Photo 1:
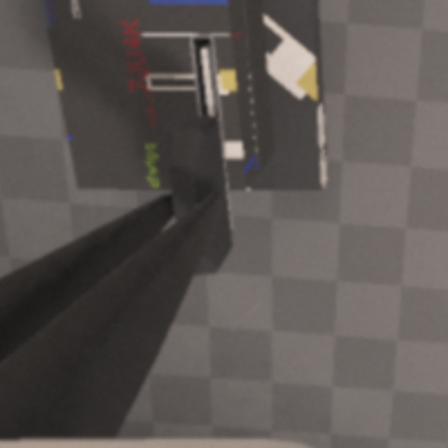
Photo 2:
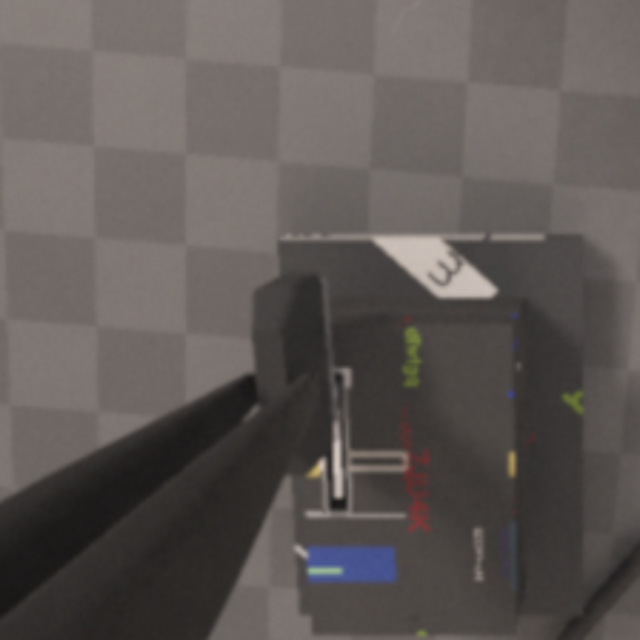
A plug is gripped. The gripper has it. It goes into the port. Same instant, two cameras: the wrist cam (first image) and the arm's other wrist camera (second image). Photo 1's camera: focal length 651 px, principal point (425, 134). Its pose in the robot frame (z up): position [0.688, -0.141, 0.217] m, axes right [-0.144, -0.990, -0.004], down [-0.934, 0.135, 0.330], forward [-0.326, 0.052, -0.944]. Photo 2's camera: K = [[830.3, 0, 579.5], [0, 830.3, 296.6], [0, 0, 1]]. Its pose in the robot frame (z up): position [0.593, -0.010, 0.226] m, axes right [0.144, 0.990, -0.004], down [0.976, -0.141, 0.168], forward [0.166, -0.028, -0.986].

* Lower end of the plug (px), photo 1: (219, 174)
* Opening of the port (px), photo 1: (208, 97)
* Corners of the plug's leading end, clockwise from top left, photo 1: (204, 118), (221, 118), (233, 228), (216, 228)
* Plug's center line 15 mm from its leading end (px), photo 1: (202, 194)
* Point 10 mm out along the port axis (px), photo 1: (195, 108)
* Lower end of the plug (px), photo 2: (322, 351)
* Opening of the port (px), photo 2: (335, 443)
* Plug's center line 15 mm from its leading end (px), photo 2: (297, 372)
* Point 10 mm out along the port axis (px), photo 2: (321, 459)
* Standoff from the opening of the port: 2 mm
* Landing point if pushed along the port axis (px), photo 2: (325, 348)
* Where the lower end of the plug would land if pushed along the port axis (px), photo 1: (221, 172)
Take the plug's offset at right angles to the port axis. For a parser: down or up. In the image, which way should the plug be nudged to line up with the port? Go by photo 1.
up
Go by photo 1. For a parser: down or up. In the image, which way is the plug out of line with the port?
down
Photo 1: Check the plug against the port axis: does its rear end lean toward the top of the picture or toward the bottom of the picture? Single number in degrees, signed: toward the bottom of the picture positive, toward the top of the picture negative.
-3
